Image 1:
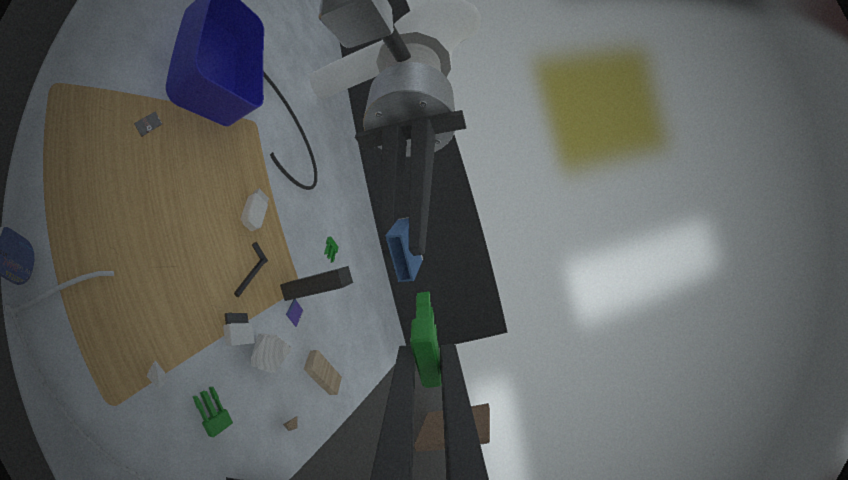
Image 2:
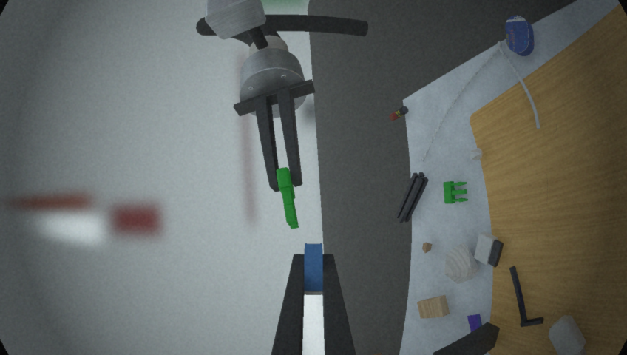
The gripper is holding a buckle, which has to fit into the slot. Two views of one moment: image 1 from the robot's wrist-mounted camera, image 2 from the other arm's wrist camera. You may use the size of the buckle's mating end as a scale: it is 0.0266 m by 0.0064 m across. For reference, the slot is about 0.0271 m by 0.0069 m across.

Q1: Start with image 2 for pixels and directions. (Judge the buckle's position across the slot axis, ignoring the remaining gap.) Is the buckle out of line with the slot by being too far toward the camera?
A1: No
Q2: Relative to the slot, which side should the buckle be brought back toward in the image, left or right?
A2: Right
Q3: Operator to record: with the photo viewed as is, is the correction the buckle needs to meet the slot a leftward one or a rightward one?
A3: Rightward
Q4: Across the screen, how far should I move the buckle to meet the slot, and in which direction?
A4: 13.7 mm to the right
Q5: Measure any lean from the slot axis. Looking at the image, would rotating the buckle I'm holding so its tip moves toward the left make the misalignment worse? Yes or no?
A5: No
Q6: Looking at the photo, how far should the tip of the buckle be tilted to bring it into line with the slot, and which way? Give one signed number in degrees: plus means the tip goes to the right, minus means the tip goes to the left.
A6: -11°
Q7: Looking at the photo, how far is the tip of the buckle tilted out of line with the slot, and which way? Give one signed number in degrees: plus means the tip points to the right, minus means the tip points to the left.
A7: 11°
